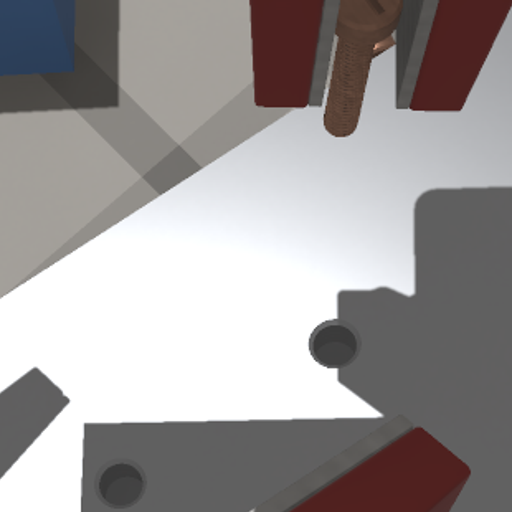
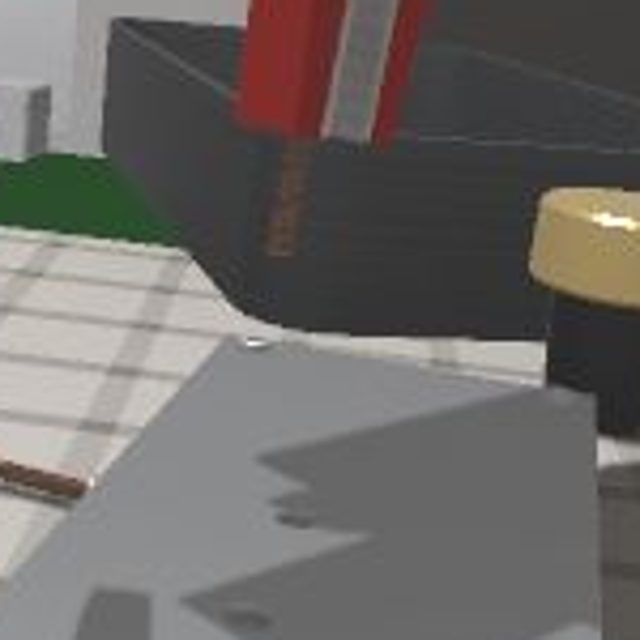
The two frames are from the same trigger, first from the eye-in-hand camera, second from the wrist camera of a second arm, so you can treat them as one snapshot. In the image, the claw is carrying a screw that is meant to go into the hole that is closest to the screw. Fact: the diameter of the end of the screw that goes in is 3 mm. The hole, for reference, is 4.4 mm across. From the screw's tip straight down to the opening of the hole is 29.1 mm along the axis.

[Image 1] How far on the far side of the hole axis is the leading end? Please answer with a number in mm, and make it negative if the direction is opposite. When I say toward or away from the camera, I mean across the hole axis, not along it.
8.4
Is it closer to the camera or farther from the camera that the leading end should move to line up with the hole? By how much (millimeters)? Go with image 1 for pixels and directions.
8.4 mm closer
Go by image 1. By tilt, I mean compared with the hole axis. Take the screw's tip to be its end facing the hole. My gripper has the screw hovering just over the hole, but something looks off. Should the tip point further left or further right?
Further right.
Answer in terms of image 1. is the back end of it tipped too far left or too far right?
right
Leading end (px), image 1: (340, 122)
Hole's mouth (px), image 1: (334, 343)
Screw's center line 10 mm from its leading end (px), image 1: (353, 57)
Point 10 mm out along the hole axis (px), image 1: (334, 304)
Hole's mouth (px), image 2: (296, 518)
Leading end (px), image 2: (278, 253)
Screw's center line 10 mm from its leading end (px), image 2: (295, 164)
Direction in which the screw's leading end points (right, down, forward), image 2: [-0.17, 0.95, 0.27]
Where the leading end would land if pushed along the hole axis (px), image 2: (249, 492)
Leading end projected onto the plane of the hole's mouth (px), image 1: (339, 266)
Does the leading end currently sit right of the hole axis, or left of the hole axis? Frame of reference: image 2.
Left
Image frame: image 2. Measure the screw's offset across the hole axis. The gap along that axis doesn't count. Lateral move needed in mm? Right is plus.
5.8 mm
